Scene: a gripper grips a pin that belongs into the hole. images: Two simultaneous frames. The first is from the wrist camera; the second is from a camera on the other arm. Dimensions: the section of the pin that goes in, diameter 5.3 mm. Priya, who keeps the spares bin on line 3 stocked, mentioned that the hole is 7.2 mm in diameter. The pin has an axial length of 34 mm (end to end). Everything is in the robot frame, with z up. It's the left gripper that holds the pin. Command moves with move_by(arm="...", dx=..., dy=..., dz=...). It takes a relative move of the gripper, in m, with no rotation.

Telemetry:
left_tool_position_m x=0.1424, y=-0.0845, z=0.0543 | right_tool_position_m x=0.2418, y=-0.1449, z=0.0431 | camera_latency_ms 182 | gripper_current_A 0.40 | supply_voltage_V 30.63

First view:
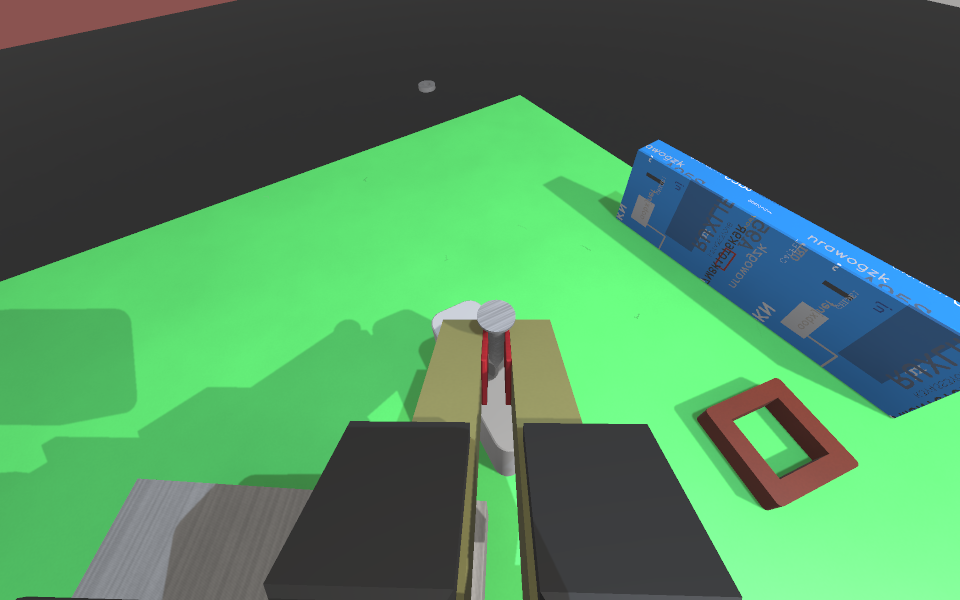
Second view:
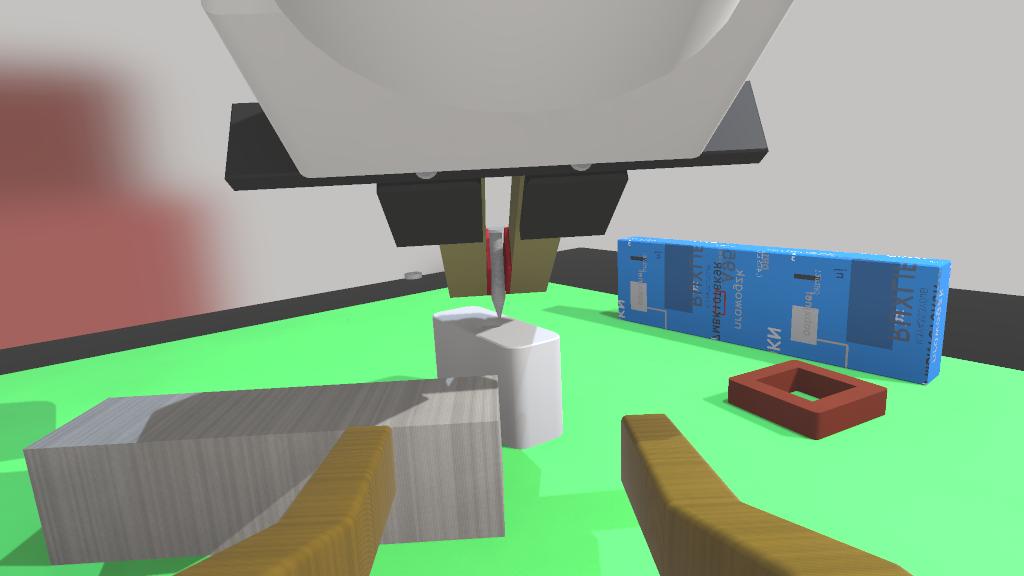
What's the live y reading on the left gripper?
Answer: -0.0845 m
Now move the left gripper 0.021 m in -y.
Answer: move_by(arm="left", dx=0.0000, dy=-0.0210, dz=0.0000)
